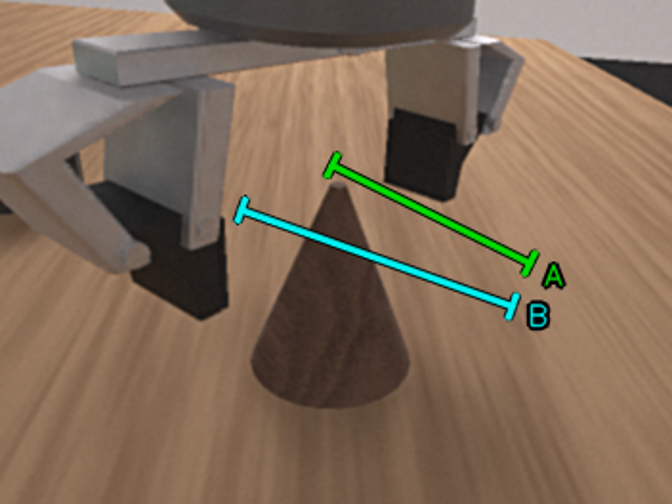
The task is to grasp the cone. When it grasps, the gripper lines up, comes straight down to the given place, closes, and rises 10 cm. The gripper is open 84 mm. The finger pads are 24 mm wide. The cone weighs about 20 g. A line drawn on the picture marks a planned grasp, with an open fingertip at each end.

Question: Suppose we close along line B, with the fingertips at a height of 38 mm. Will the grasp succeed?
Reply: Yes
